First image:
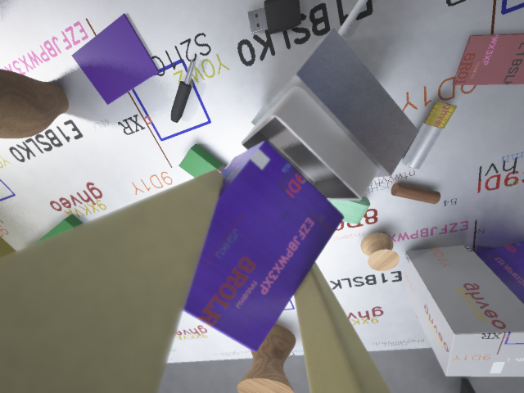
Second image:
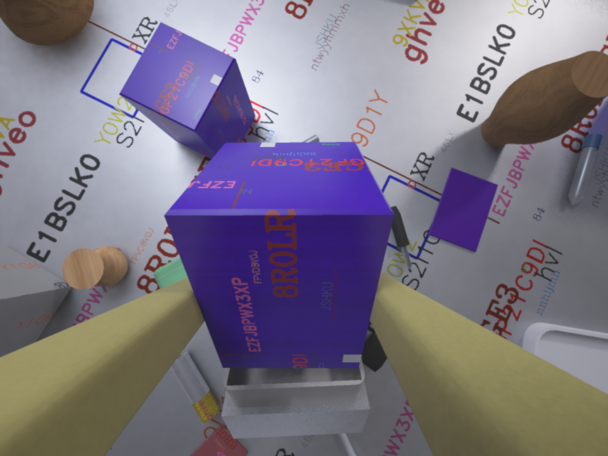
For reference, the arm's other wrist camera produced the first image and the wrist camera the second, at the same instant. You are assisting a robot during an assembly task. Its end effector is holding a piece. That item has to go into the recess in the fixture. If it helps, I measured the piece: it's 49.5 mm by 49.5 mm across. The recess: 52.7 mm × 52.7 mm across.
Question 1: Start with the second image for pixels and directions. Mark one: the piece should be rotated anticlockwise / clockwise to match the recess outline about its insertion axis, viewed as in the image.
anticlockwise
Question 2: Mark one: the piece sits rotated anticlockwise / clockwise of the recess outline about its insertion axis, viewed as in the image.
clockwise
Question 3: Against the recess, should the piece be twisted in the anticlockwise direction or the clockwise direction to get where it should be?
anticlockwise
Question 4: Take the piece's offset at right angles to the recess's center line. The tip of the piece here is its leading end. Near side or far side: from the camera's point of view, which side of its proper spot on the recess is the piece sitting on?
Near side
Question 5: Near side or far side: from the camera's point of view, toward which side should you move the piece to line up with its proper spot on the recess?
Far side
